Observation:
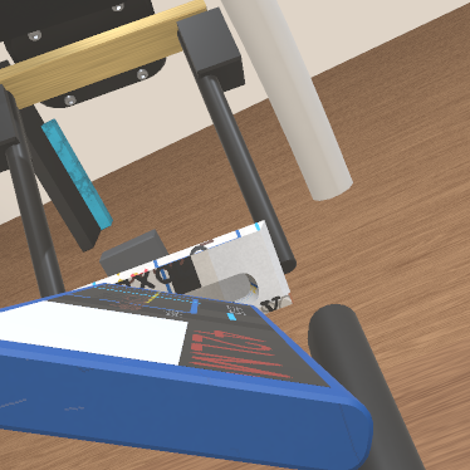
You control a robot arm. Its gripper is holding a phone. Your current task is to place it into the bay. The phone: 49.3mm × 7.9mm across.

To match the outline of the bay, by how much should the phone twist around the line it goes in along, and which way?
Anticlockwise, 28.9°.
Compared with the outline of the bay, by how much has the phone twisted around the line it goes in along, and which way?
Clockwise, 28.9°.
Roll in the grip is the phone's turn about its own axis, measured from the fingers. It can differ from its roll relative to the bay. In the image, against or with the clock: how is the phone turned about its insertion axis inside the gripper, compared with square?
with the clock
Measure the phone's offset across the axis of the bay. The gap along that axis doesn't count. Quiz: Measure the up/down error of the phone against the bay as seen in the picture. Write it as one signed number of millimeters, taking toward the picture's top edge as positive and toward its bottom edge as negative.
+2.4 mm
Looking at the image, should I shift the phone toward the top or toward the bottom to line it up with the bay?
Shift it toward the bottom of the image.
